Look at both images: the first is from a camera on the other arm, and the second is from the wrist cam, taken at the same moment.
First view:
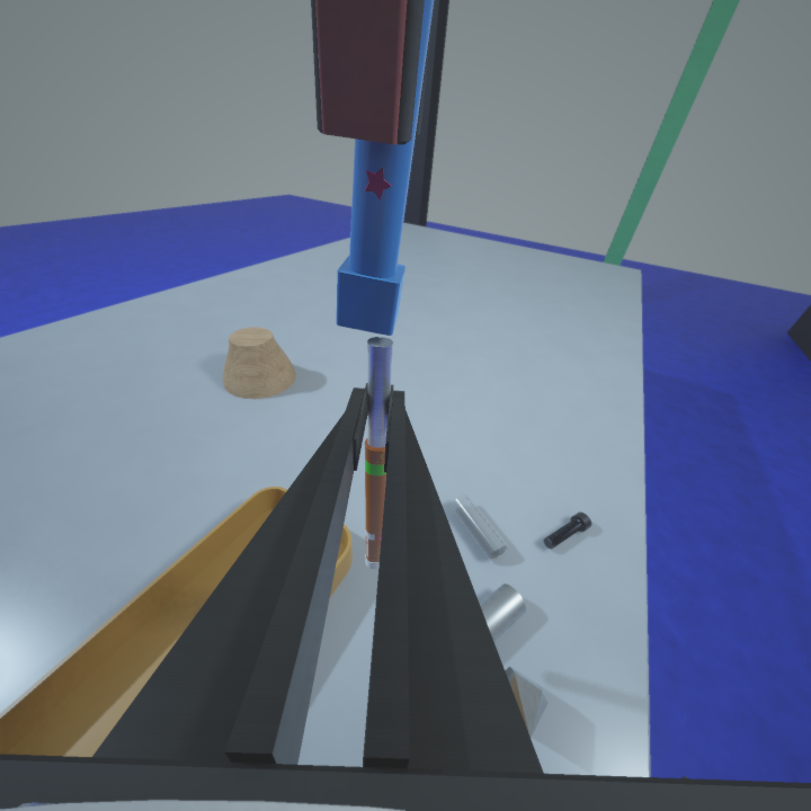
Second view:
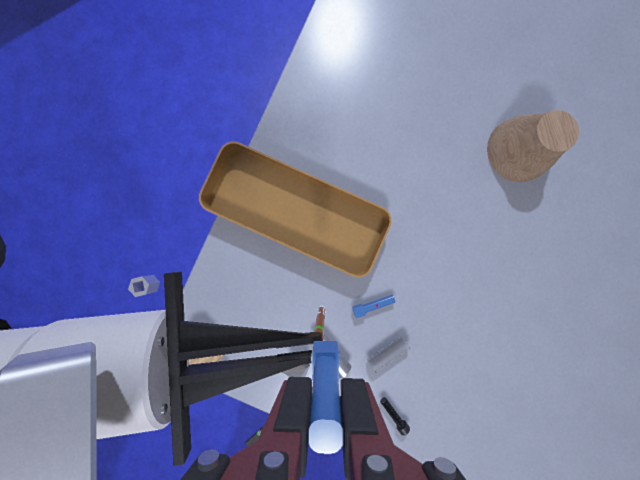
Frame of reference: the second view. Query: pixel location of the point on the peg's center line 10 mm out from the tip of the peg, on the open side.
(314, 367)
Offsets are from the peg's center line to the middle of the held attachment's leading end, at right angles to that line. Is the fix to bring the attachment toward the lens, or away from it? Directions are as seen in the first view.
Toward the lens, 6 mm.
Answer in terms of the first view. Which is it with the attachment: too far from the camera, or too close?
Too far from the camera, 6 mm.
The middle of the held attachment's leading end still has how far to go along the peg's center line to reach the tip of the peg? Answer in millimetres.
3 mm
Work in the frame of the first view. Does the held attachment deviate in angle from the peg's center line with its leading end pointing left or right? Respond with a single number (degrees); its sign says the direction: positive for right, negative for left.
-5
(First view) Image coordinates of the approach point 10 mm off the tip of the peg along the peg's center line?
(381, 305)
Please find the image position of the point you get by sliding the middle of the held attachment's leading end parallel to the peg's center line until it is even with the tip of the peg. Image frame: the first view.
(368, 330)
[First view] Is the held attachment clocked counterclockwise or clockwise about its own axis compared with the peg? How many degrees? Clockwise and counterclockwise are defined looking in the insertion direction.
5 degrees clockwise
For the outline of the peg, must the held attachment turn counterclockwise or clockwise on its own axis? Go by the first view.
counterclockwise
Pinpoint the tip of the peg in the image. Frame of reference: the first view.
(380, 342)
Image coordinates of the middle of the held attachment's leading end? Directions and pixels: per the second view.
(325, 354)
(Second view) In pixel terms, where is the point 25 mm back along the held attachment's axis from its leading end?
(325, 381)
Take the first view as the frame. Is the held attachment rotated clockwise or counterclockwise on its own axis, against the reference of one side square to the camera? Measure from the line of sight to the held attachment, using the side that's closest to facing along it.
clockwise
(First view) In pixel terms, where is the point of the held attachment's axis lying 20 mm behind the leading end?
(376, 239)
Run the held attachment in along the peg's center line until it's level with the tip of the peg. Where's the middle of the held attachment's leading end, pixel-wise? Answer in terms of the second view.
(325, 352)
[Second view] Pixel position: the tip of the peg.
(315, 359)
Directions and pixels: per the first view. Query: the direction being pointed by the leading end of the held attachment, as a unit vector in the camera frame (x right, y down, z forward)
[-0.16, 0.74, 0.65]
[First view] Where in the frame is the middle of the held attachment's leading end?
(368, 320)
